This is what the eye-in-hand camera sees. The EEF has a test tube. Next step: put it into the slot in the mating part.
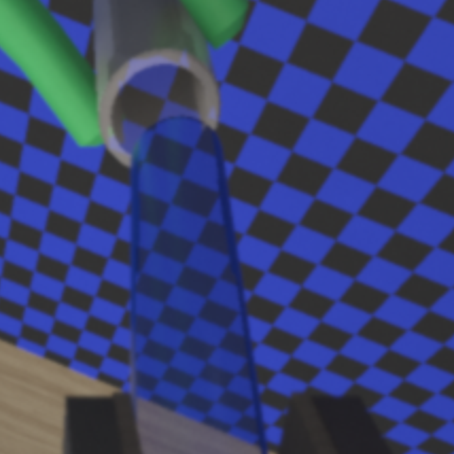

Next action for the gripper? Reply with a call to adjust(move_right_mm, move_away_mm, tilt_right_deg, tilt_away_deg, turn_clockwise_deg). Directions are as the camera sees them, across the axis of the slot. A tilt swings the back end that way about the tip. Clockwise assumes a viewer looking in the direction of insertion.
adjust(-1.3, -1.0, 2, 2, 0)

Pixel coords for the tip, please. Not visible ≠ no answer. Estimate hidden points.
(176, 159)

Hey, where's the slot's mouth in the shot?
(159, 114)

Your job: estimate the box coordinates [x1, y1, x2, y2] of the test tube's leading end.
[135, 117, 217, 198]

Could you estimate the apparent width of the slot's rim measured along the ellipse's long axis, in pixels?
103 px

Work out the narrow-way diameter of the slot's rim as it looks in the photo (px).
92 px

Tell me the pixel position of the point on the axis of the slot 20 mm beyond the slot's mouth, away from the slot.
(169, 180)

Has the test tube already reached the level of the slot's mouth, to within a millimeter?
no

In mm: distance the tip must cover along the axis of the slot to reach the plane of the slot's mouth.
12.8 mm

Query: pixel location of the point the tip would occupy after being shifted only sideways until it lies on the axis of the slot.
(165, 155)

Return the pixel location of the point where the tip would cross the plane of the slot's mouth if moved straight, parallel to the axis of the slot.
(169, 119)
